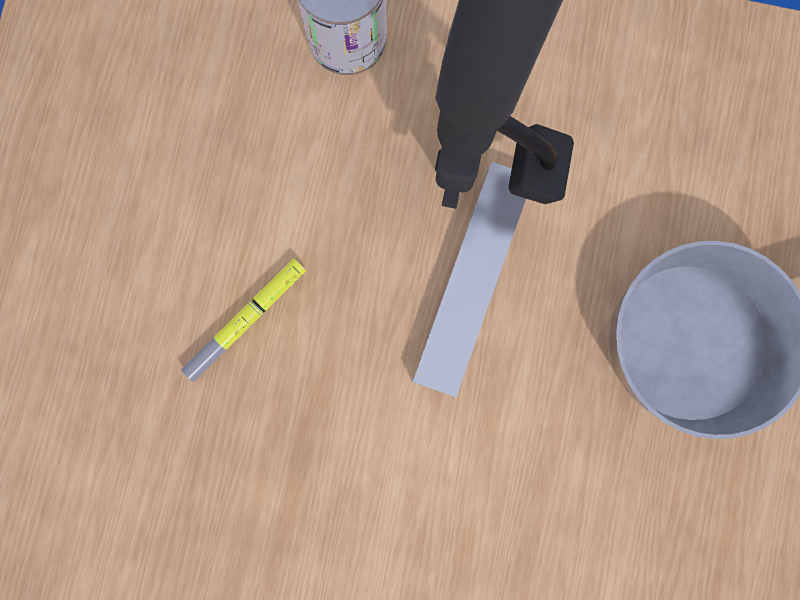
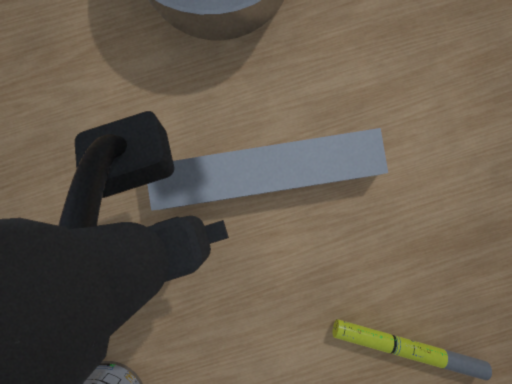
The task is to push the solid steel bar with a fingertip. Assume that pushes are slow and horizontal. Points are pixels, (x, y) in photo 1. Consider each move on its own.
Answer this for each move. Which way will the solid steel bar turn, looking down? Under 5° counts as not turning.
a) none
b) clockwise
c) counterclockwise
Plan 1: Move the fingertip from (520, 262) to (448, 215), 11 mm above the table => c
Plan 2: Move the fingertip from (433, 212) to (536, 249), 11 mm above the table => b
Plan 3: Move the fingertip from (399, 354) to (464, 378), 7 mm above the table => c
